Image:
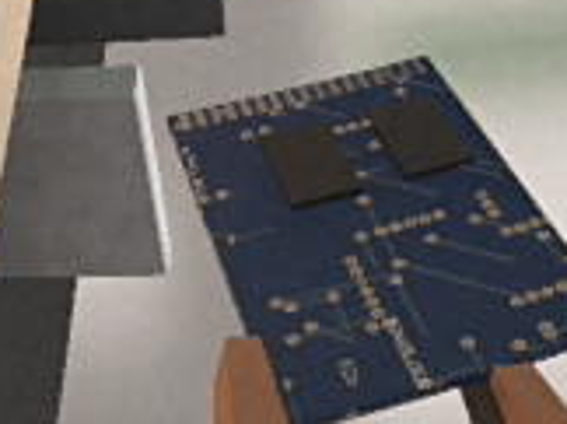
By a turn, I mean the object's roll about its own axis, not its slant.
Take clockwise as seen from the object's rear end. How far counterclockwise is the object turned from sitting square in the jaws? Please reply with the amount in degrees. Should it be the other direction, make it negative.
12
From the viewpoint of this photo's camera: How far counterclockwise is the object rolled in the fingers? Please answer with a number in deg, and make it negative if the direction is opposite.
12
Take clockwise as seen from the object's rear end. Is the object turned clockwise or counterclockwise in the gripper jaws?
counterclockwise
